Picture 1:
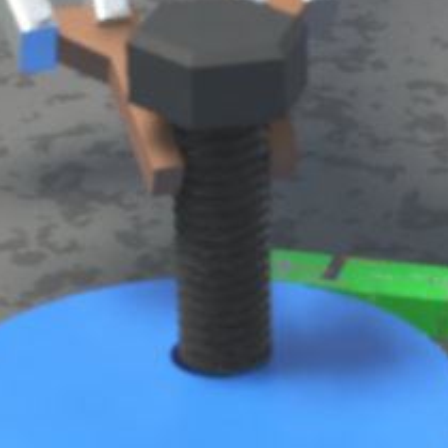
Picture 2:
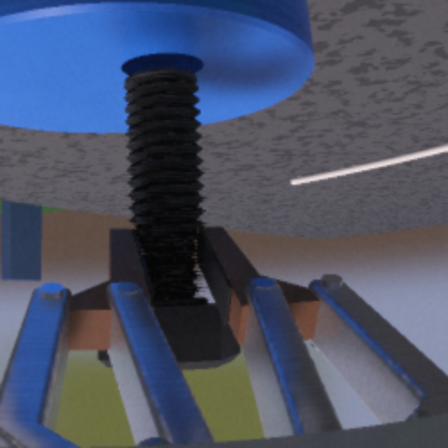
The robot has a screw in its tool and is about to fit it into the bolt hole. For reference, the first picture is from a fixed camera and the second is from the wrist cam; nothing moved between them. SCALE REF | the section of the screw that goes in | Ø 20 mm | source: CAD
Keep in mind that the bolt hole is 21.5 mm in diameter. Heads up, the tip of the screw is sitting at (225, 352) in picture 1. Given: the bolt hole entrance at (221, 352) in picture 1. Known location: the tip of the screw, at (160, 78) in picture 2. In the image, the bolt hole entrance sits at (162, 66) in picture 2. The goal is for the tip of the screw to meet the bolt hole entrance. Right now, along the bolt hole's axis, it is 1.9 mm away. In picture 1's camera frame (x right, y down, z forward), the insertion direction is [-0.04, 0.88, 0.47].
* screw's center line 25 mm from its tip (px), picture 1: (223, 245)
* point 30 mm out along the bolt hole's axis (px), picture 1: (216, 224)
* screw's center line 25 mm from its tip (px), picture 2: (165, 172)
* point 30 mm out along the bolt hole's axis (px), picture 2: (167, 182)
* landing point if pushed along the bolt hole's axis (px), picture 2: (160, 71)
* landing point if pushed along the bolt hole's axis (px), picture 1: (226, 360)

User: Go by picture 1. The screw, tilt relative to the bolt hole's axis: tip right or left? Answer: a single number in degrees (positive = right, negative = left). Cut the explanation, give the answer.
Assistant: -1

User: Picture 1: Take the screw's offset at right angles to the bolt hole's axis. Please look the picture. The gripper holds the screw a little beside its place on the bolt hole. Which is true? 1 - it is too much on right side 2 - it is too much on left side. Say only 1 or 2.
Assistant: 1

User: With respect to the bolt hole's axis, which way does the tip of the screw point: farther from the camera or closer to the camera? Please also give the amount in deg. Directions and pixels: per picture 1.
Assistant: 0°

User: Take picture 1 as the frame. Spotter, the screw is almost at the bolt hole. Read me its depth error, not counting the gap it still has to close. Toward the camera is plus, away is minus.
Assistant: +3.5 mm

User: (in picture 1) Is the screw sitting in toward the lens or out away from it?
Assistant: in
